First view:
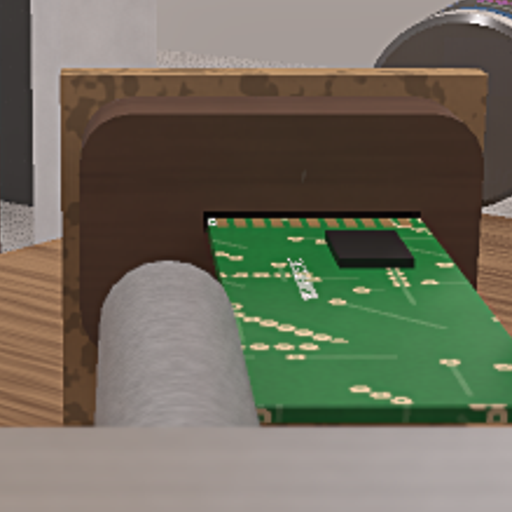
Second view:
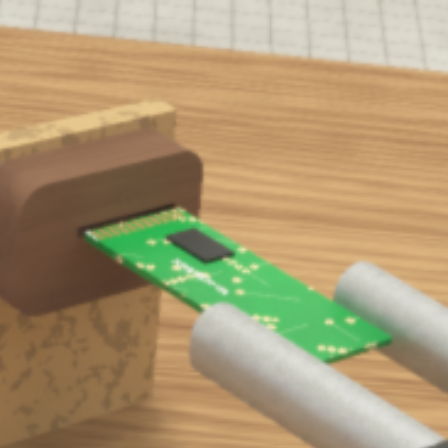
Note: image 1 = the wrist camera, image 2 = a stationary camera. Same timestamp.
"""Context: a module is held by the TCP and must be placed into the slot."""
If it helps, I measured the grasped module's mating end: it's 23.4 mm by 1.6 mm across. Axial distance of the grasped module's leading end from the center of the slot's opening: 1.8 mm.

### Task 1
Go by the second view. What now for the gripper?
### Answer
It's lined up and straight, so push it straight in.
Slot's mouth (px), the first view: (311, 222)
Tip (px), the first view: (313, 225)
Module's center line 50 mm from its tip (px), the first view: (381, 364)
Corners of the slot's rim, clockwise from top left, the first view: (203, 211), (420, 211), (419, 233), (202, 233)
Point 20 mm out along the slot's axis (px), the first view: (333, 267)
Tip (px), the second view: (132, 223)
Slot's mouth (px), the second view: (126, 220)
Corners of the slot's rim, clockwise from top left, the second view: (77, 227), (175, 202), (174, 213), (76, 238)
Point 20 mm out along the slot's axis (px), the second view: (191, 260)
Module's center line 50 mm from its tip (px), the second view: (301, 328)
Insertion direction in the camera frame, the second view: [-0.70, -0.47, 0.55]
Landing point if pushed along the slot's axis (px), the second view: (126, 220)
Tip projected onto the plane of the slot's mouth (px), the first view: (311, 221)
